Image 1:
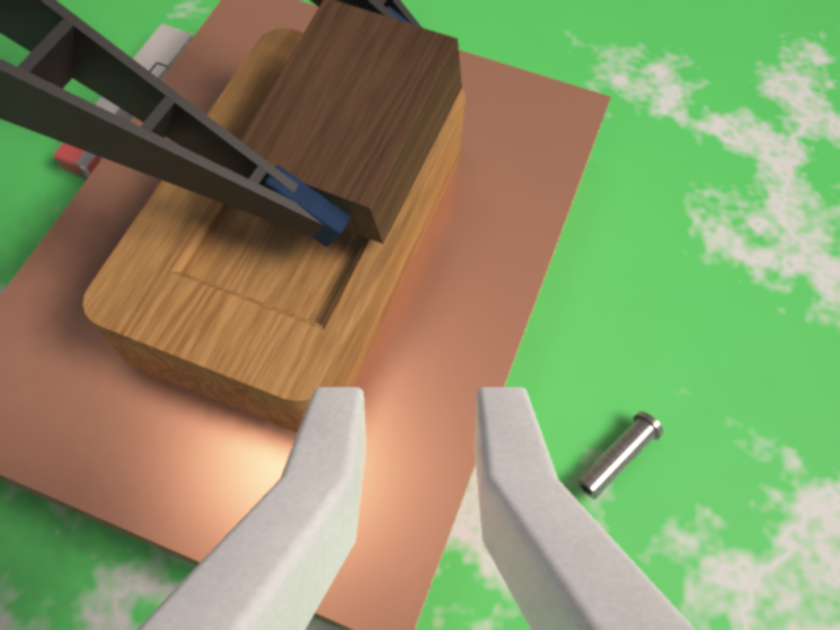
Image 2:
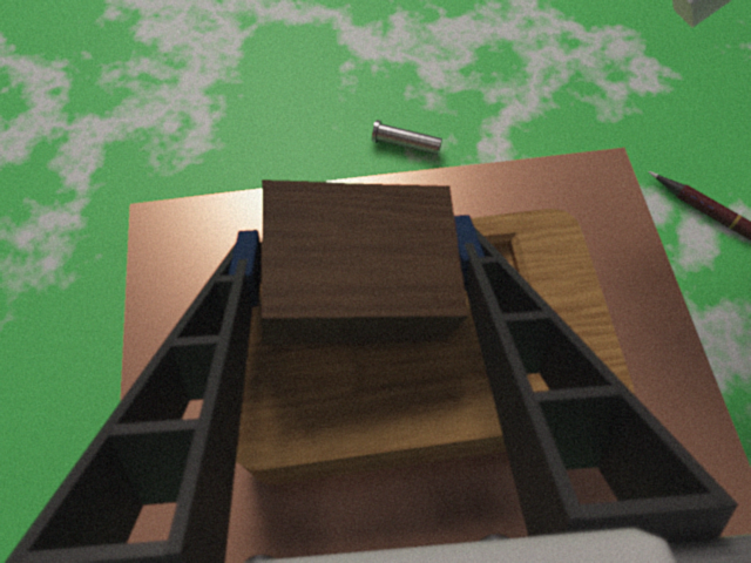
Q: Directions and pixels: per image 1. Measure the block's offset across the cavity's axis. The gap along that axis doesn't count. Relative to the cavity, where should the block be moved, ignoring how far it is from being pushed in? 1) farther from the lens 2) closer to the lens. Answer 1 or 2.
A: 2
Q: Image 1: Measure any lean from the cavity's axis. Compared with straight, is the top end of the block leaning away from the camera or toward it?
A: Toward
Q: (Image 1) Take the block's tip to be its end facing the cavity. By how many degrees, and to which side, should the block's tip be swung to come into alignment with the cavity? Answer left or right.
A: 9 degrees, left
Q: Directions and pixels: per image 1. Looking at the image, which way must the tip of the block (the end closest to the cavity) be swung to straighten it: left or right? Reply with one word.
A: left
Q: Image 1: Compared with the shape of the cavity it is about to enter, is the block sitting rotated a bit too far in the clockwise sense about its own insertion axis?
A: Yes
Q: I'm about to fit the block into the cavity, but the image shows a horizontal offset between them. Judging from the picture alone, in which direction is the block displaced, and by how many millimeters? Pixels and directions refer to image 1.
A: Right, 22 mm.
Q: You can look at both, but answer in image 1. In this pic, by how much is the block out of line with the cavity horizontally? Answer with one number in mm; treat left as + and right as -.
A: -22 mm
